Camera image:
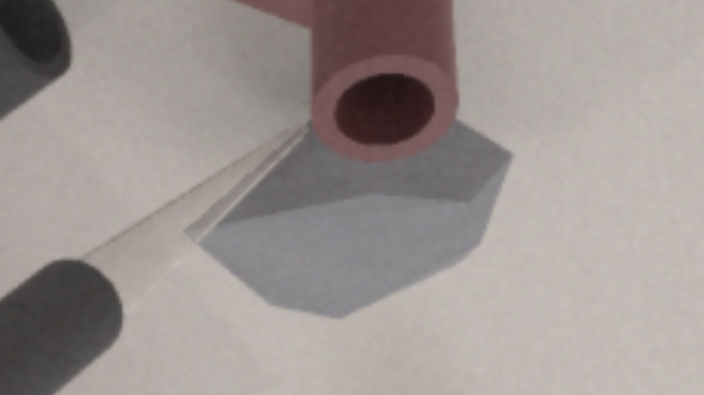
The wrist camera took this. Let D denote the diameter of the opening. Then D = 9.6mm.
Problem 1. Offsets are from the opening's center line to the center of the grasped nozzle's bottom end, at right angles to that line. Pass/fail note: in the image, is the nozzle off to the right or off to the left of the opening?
Off to the left
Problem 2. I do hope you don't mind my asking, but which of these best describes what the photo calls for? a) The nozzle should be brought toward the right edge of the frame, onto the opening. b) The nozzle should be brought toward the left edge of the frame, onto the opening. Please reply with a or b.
a
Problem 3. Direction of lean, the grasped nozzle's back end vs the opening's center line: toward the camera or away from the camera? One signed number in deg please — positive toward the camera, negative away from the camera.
+25
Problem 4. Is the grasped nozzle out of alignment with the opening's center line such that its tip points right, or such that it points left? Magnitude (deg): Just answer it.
right, 22°
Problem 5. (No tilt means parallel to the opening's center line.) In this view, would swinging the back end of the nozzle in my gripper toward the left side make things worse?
Yes
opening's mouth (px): x=384, y=110
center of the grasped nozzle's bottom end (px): x=301, y=128
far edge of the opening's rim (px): x=383, y=145
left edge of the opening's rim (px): x=334, y=115
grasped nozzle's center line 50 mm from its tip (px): x=60, y=319
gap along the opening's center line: 3.4 mm
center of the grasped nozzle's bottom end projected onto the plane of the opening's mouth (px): x=301, y=105
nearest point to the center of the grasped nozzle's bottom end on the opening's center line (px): x=384, y=133
